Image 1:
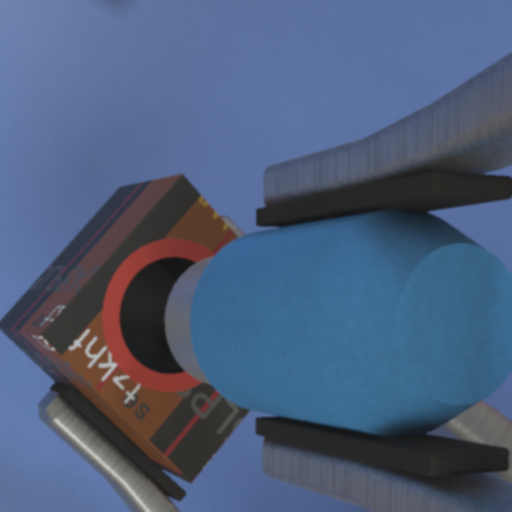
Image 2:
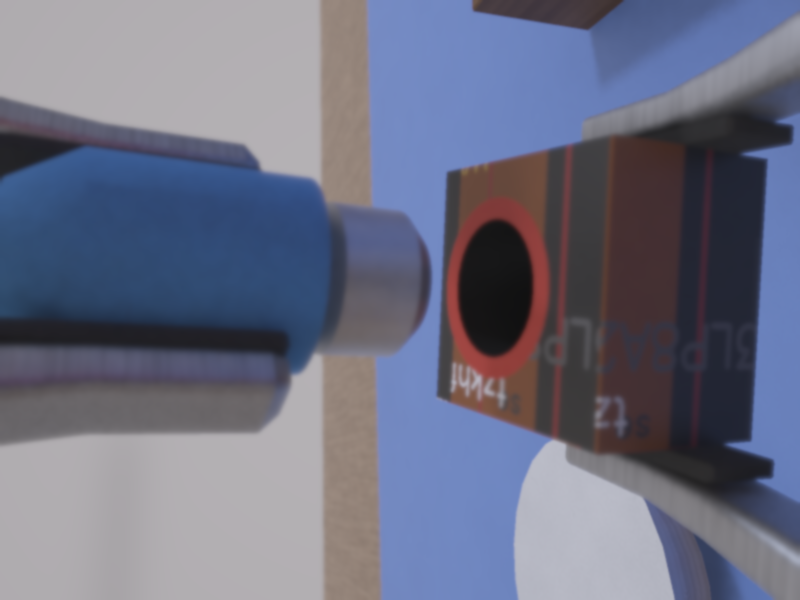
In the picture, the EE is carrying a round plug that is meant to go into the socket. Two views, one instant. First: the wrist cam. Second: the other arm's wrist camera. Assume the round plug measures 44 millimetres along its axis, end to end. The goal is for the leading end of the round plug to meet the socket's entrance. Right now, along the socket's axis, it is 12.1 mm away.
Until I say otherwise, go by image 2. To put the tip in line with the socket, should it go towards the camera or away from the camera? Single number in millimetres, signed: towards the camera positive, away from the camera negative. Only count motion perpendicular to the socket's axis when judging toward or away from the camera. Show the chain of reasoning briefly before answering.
Image 2: tip at (409, 285), socket at (492, 288)
Image 1: tip at (213, 320), socket at (173, 315)
Let g be the gap along the axis, d the offset away from image 2's camera, and s the offset downward in image 2
s ≈ 0.0 mm
In image 2 it looks 10.2 mm out along the axis: 0.84 g + 0.55 d = 10.2
In image 1 it looks 5.6 mm out along the axis: 0.47 g - 0.72 d - 0.51 s = 5.6
Solving: g = 12.1 mm, d = 0.1 mm
Final answer: +0.1

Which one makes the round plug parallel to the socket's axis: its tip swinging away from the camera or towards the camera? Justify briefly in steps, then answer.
Tip at (409, 285)
30 mm back along its center line: (153, 264)
If it were straight, that would be at (153, 275)
The difference has a component of 1.5 px away from the camera
At about 1.25 px/mm, that's 1.5 / 1.25 = 1.2 mm
Its tail end leans asin(1.2 / 30) = 2° that way, so its tip points towards the camera
Final answer: away

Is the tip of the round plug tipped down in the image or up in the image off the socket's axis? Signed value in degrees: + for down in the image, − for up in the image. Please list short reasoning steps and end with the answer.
Tip at (409, 285)
30 mm back along its center line: (153, 264)
If it were straight, that would be at (153, 275)
The difference has a component of 11.2 px up in the image
At about 9.47 px/mm, that's 11.2 / 9.47 = 1.2 mm
Its tail end leans asin(1.2 / 30) = 2° that way, so its tip points down in the image
Final answer: +2
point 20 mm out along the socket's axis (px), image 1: (244, 324)
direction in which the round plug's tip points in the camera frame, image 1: [-0.33, -0.02, 0.95]
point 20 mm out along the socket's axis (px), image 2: (349, 282)
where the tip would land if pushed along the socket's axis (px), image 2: (492, 288)
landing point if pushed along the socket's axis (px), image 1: (173, 315)
